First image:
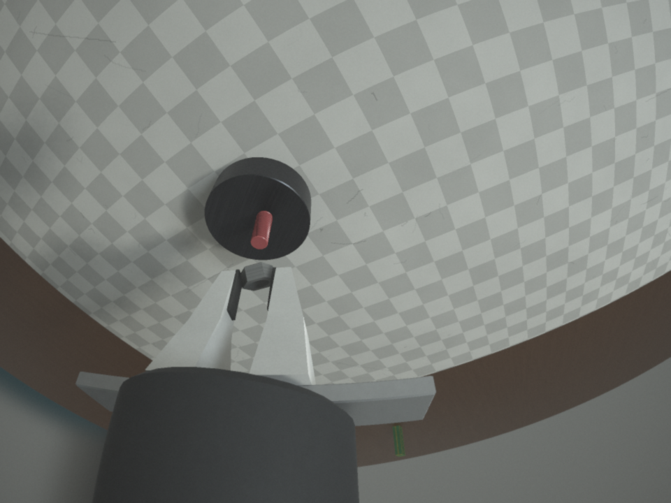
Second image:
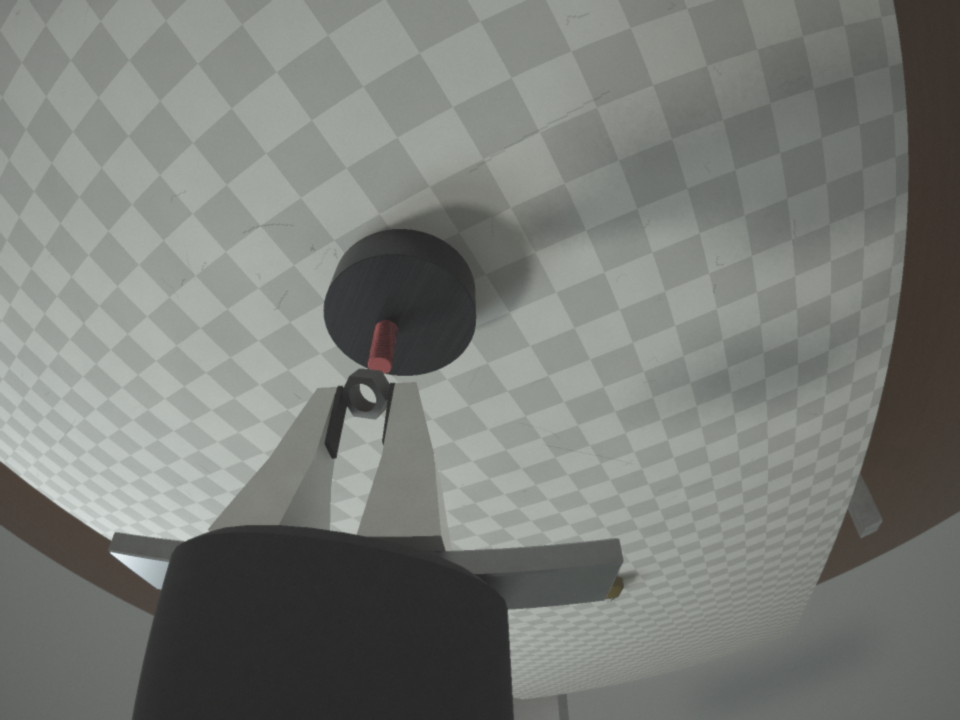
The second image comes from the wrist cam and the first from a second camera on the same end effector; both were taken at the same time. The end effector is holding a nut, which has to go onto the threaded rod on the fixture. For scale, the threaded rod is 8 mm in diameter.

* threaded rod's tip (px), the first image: (259, 243)
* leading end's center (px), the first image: (255, 269)
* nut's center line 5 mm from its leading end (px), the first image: (258, 280)
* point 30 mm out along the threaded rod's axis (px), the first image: (248, 294)
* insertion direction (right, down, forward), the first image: [-0.03, -0.68, 0.73]
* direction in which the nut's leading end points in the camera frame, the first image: [-0.29, -0.88, 0.38]
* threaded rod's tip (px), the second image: (379, 366)
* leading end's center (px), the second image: (372, 389)
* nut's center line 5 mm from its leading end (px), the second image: (365, 395)
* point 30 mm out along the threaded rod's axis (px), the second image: (367, 440)
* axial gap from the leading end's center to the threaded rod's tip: 13.3 mm
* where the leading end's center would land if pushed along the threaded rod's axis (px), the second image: (378, 358)
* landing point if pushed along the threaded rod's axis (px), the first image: (260, 248)
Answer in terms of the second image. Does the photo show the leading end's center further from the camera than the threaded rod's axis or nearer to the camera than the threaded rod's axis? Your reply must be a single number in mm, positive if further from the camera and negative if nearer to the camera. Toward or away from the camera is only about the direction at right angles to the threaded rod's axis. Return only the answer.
-3.0
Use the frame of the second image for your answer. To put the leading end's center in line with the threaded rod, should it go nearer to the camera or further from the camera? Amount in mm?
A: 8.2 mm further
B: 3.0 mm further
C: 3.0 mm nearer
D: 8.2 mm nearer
B
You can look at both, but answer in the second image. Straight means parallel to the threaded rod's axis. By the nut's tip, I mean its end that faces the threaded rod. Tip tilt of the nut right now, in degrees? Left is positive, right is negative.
-21°
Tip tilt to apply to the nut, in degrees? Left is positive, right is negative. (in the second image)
+21°
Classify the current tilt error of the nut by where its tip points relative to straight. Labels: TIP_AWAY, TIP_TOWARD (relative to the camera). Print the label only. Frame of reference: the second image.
TIP_AWAY
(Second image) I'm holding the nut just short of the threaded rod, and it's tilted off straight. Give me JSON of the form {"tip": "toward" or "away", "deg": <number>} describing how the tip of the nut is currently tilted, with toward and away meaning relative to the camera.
{"tip": "away", "deg": 19}
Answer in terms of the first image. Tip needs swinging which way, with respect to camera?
Away from the camera.
